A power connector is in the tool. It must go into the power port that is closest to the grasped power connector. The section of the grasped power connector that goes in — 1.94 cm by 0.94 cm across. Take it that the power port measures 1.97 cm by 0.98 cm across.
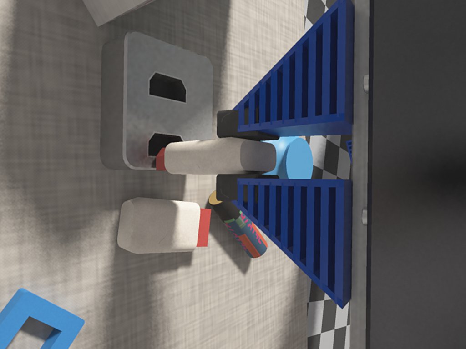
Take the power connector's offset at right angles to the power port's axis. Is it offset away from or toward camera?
Away
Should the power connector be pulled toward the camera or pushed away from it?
pulled
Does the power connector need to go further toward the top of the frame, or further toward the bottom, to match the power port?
Further toward the top
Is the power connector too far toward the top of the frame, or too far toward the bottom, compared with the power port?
Too far toward the bottom
